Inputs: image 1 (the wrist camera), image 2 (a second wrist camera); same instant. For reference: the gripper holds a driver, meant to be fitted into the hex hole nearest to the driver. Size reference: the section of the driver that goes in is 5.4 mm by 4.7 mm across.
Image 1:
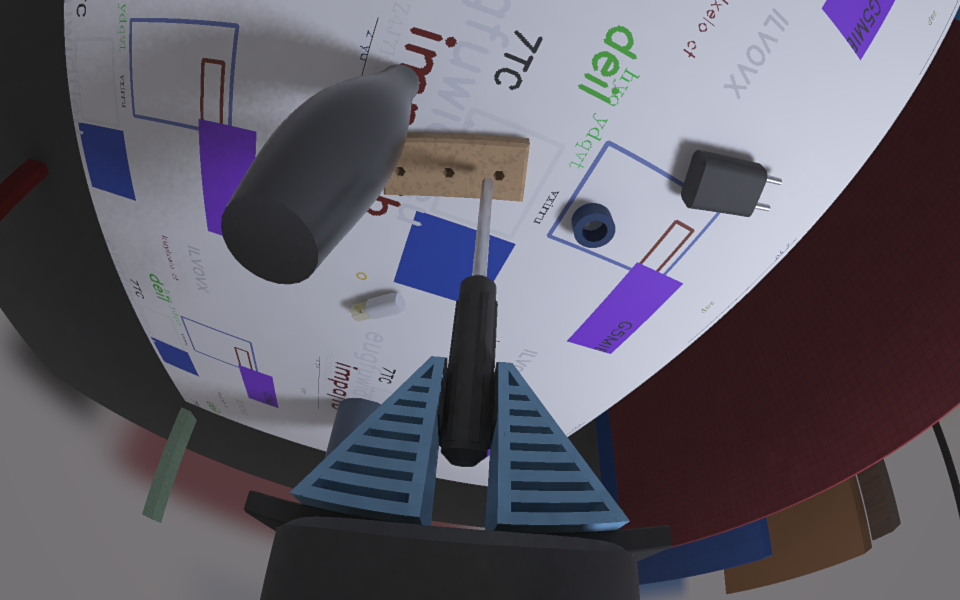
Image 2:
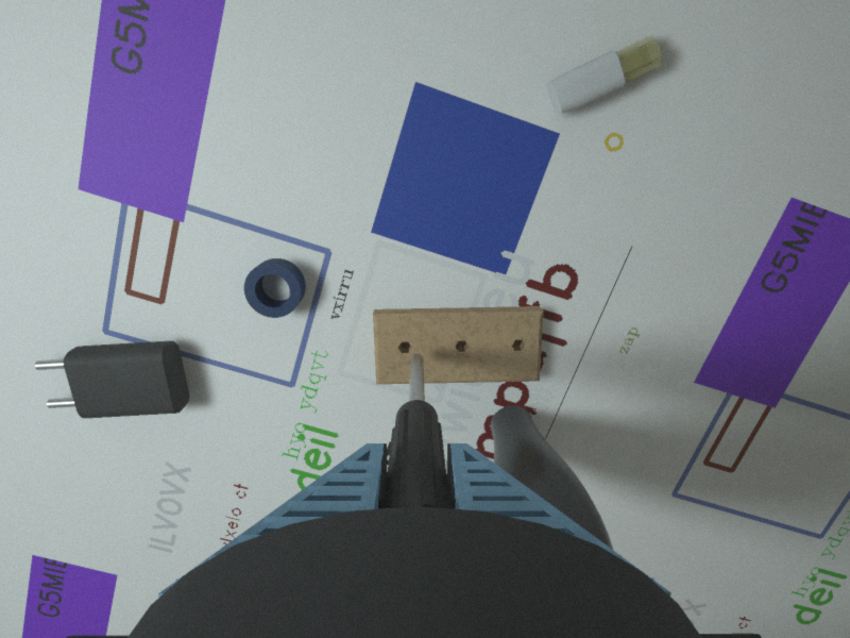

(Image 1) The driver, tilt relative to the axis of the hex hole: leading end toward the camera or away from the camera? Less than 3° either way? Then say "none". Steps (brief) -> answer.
Leading end at [487, 181]
50 mm back along its center line: [481, 255]
If it were straight, that would be at [482, 245]
The difference has a component of 10.1 px away from the camera
At about 2.03 px/mm, that's 10.1 / 2.03 = 5.0 mm
Its tail end leans asin(5.0 / 50) = 6° that way, so its leading end points toward the camera
Answer: Toward

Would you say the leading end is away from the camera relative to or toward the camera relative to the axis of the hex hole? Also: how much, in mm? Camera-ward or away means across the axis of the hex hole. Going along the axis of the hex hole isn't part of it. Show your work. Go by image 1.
Image 1: leading end at [487, 181], hex hole at [498, 175]
Image 2: leading end at [416, 358], hex hole at [405, 347]
Let g be the gap along the axis, d the offset away from image 1's camera, and s the offset to the right in image 1
s ≈ -5.2 mm
In image 1 it looks 2.9 mm out along the axis: 0.47 g + 0.88 d + 0.03 s = 2.9
In image 2 it looks 4.3 mm out along the axis: 0.36 g - 0.93 d + 0.09 s = 4.3
Solving: g = 9.3 mm, d = -1.5 mm
Answer: Toward, 1.5 mm

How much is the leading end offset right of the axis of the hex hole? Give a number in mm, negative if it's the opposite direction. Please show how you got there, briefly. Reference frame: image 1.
Leading end at [487, 181], hex hole at [498, 175]
Gap along the axis ≈ 9.3 mm
Pushed straight in, it lands at [488, 172]
Its miss has a component of 10.4 px left
Scale that way ≈ 2.0 px/mm
Offset = 10.4 / 2.0 = 5.2 mm
Answer: -5.2
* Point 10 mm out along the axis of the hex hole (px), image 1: [498, 185]
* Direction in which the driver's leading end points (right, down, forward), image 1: [0.06, -0.79, 0.61]
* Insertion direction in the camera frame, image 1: [0.06, -0.73, 0.69]
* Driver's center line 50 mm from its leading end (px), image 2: [416, 400]
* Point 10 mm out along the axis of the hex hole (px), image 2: [404, 356]
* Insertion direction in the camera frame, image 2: [-0.01, -0.31, 0.95]
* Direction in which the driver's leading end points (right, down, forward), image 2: [-0.01, -0.21, 0.98]
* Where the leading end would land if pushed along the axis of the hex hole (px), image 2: [417, 350]
